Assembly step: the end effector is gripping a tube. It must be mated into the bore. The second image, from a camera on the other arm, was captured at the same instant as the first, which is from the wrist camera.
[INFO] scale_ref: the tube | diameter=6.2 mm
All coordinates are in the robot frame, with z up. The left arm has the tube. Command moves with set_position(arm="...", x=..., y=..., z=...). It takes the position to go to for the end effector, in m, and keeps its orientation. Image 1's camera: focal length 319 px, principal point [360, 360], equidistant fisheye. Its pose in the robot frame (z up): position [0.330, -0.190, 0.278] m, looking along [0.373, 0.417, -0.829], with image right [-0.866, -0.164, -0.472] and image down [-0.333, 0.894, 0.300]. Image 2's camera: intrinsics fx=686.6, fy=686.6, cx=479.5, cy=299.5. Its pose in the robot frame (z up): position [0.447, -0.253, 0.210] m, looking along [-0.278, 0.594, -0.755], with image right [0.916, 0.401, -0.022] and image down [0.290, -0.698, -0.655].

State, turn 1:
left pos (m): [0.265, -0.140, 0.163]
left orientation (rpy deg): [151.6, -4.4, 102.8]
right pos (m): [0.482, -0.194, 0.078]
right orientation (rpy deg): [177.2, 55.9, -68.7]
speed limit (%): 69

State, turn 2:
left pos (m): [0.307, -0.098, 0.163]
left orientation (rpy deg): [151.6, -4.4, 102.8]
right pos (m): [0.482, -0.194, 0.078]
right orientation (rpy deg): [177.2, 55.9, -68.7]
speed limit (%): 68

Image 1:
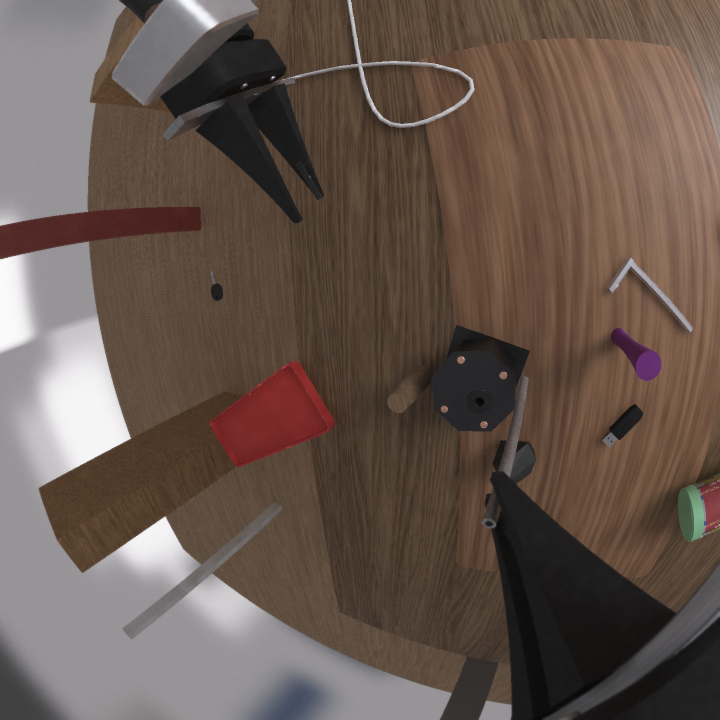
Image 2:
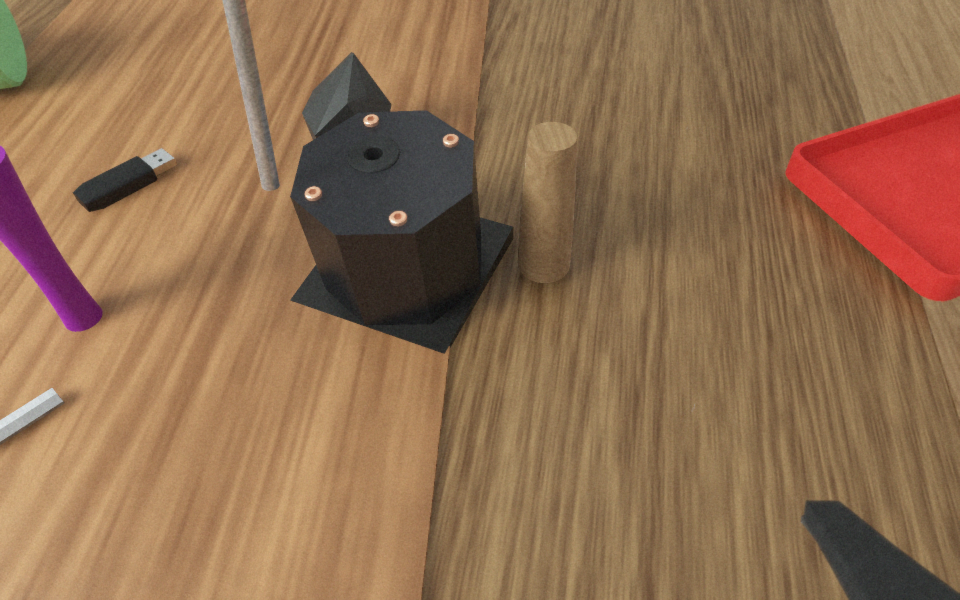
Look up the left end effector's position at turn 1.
[0.265, -0.140, 0.163]
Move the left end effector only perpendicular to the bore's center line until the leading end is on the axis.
set_position(arm="left", x=0.333, y=-0.070, z=0.165)
